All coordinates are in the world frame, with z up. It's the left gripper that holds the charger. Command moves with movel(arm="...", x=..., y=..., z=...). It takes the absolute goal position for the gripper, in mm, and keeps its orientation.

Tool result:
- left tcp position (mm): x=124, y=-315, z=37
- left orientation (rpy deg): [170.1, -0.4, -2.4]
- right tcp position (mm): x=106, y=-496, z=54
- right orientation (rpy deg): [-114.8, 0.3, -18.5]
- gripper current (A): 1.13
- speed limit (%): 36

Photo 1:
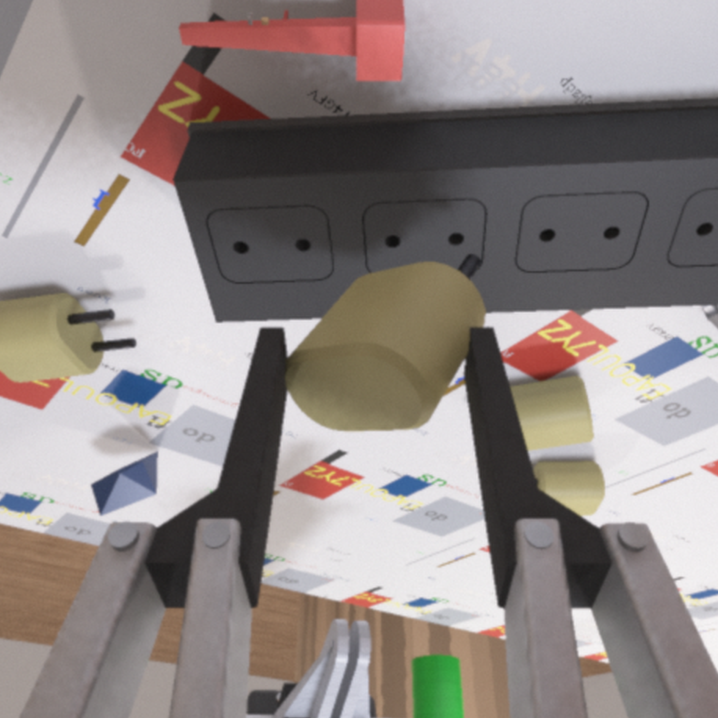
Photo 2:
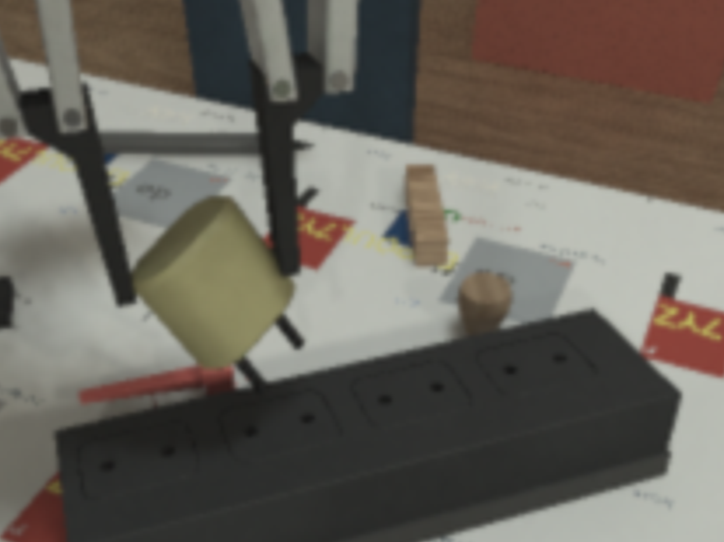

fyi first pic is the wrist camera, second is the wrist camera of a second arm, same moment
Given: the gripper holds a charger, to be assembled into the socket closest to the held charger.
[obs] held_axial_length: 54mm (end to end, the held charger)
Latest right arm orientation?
[-114.8, 0.3, -18.5]

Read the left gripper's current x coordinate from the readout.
124
